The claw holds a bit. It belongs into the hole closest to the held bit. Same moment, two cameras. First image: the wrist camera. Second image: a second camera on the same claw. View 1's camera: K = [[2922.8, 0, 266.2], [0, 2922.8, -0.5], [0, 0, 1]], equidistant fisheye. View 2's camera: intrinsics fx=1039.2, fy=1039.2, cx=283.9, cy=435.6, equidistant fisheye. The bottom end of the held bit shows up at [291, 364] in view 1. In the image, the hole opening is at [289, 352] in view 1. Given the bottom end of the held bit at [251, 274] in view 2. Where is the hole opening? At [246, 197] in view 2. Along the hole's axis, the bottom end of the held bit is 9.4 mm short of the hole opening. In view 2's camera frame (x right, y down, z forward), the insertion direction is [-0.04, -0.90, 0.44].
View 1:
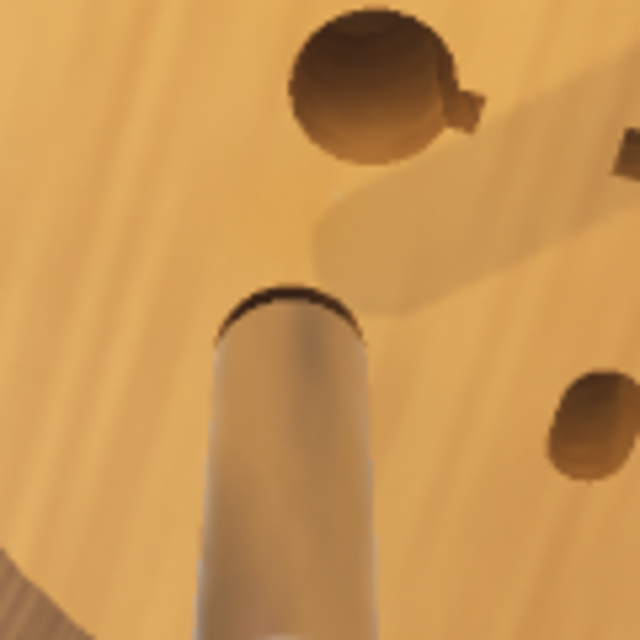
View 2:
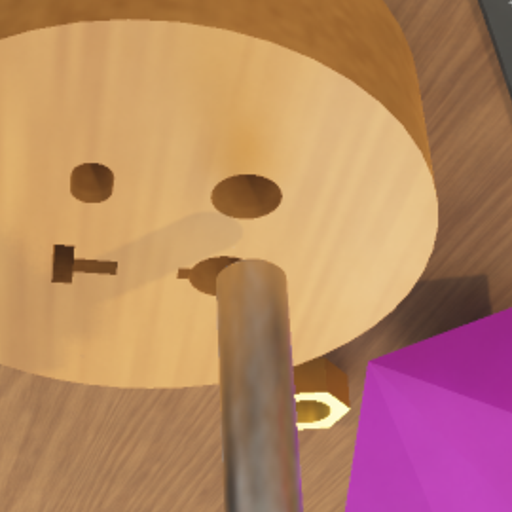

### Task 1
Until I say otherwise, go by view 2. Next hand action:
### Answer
Move the bit 4.1 mm closer to the camera. Then slide it straight in.
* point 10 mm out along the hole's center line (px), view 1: [292, 430]
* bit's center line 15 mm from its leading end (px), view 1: [288, 485]
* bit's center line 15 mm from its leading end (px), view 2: [256, 378]
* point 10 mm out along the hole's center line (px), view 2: [247, 259]
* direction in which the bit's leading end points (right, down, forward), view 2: [-0.06, -0.91, 0.41]
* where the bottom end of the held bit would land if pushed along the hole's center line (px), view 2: [249, 216]
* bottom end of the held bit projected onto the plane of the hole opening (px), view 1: [289, 292]

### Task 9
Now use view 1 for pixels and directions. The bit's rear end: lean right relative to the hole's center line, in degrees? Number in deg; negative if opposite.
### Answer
-1.2
